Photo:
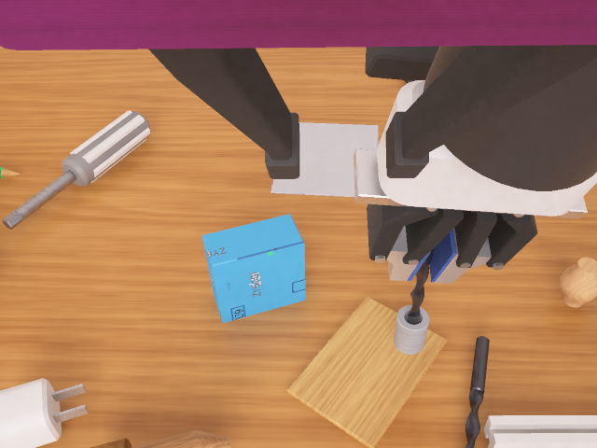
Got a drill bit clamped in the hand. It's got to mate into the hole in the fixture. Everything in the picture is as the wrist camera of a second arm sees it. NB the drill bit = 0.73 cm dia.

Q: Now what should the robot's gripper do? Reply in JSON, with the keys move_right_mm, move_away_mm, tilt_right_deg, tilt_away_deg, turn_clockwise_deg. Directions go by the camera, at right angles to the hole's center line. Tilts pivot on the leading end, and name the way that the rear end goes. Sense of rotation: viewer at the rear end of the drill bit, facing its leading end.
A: {"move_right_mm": 0.1, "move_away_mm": -0.7, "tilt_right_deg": 0, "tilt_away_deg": 0, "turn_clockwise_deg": 0}
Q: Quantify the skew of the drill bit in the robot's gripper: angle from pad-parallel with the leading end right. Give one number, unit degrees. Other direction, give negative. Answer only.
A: 7
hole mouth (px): [413, 317]
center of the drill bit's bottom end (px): [413, 314]
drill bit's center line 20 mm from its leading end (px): [418, 290]
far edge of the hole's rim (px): [414, 310]
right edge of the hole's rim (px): [422, 319]
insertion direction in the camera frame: [0.02, 0.72, 0.69]
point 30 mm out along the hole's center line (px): [419, 280]
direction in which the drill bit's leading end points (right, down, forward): [0.02, 0.72, 0.69]
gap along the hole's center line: 1 mm
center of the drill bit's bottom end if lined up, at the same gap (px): [413, 315]
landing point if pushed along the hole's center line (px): [413, 316]
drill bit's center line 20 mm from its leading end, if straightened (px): [417, 290]
